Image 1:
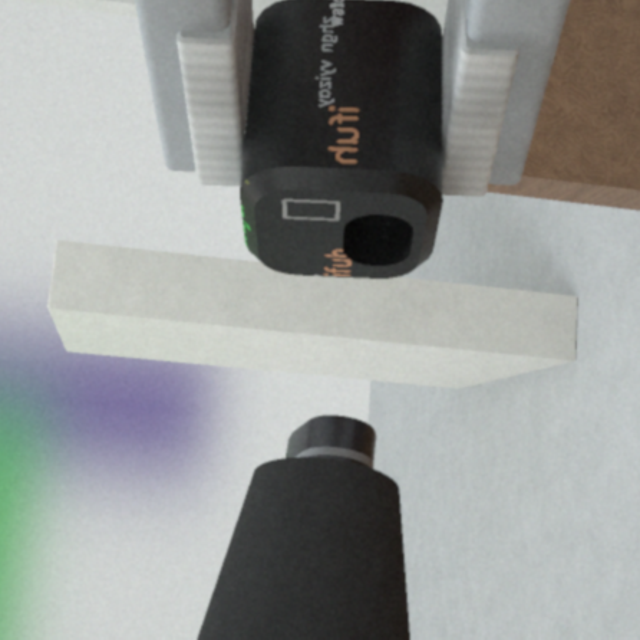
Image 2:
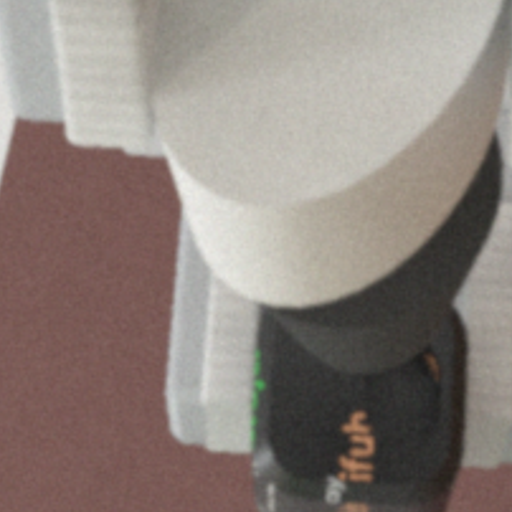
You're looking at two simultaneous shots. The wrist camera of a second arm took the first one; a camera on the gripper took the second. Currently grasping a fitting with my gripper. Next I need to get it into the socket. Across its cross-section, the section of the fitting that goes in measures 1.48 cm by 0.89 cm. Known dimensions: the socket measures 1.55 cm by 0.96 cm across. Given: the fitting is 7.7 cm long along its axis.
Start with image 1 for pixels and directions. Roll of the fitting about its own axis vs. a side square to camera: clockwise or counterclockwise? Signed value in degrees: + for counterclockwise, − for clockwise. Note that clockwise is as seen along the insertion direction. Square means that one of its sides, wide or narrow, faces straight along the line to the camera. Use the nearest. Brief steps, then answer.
Across its leading end, its midline runs from (301, 425) to (362, 441)
Square to the camera, that would run from (298, 429) to (365, 438)
So it's rolled about 21° clockwise
=> -21
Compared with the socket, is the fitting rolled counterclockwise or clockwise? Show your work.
Across its leading end, its midline runs from (301, 425) to (362, 441)
Matched to the socket, that would run from (298, 429) to (365, 437)
So it's rolled about 23° clockwise
=> clockwise
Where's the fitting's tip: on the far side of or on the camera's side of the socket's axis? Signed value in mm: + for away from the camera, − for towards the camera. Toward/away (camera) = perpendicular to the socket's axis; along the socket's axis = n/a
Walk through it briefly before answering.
Image 1: leading end at (332, 433), socket at (377, 241)
Image 2: leading end at (371, 309), socket at (402, 393)
Let g be the gap along the axis, d the offset away from image 1's camera, and s the offset to the right in image 1
s ≈ -5.1 mm
In image 1 it looks 24.4 mm out along the axis: 0.88 g + 0.47 d + 0.01 s = 24.4
In image 2 it looks 8.6 mm out along the axis: 0.27 g - 0.95 d + 0.17 s = 8.6
Solving: g = 28.7 mm, d = -1.8 mm
=> -1.8
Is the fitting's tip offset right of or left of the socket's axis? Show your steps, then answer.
Leading end at (332, 433), socket at (377, 241)
Gap along the axis ≈ 28.6 mm
Pushed straight in, it lands at (340, 234)
Its miss has a component of 37.1 px left
Scale that way ≈ 7.22 px/mm
Offset = 37.1 / 7.22 = 5.1 mm
=> left
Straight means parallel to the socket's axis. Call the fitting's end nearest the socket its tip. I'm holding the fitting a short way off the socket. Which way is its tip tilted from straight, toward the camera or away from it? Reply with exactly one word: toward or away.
away
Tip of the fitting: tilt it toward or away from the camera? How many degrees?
Toward, 2°
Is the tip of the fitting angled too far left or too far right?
Too far right
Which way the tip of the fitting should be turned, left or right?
It should be turned to the left.
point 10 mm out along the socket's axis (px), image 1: (375, 306)
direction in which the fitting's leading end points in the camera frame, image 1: [0.13, -0.87, 0.48]
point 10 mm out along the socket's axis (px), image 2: (407, 371)
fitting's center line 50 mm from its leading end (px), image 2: (350, 127)
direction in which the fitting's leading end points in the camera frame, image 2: [0.08, 0.35, 0.93]
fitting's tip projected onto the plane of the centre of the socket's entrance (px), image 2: (362, 378)
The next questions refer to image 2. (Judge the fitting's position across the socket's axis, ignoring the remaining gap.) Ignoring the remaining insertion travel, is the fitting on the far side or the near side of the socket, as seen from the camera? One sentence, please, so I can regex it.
It is on the far side.
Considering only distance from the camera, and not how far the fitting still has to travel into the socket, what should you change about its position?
Move it closer to the camera
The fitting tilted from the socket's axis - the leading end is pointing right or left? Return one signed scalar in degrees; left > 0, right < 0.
-5
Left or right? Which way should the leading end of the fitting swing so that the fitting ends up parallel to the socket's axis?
left
